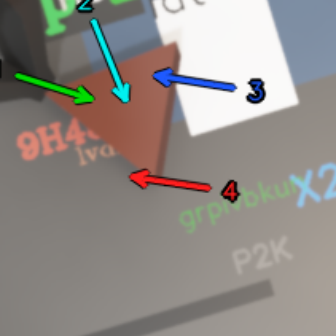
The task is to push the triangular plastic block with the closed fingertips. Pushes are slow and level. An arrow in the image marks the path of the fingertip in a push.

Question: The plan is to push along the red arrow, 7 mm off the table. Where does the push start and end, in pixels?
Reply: From (208, 188) to (133, 176)

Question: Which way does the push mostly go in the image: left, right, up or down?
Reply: left

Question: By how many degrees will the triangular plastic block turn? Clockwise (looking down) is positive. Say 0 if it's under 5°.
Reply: 31
